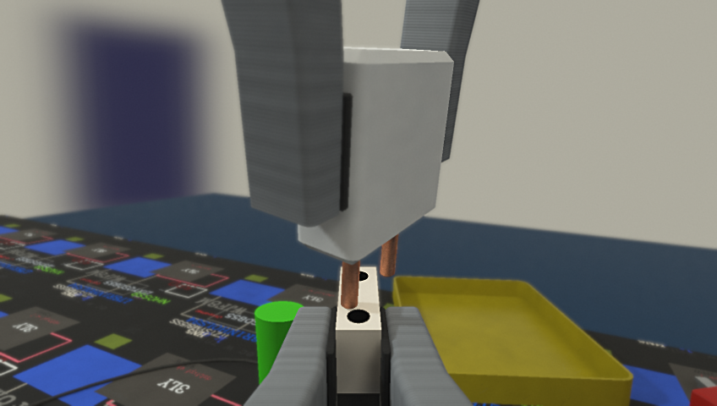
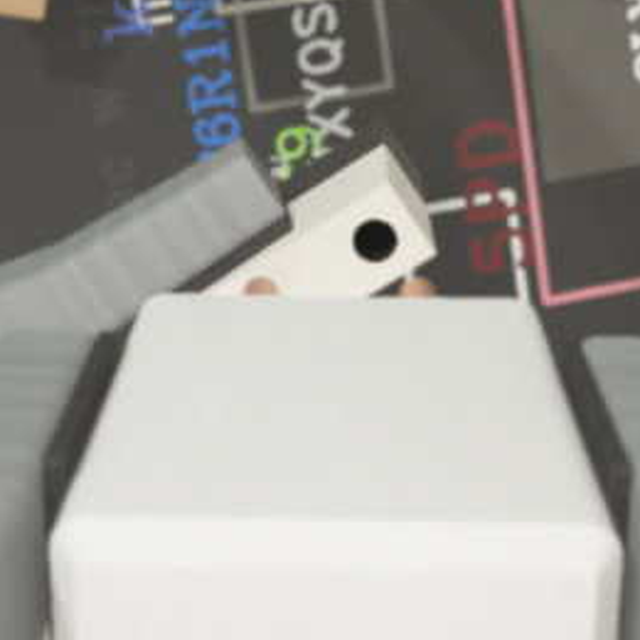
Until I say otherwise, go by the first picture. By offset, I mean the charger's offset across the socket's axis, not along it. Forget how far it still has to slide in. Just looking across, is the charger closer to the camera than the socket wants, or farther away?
farther away
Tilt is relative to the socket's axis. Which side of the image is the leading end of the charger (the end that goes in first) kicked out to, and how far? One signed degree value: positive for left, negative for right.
3°
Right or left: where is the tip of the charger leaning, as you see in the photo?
left
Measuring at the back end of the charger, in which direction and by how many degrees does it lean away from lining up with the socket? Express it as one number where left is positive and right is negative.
-3°
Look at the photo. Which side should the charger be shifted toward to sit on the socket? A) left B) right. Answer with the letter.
A
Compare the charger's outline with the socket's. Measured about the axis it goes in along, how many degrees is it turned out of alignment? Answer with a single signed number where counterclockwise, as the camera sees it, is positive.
-34 degrees
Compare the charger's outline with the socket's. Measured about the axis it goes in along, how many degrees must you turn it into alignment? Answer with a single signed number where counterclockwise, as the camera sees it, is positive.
+34 degrees
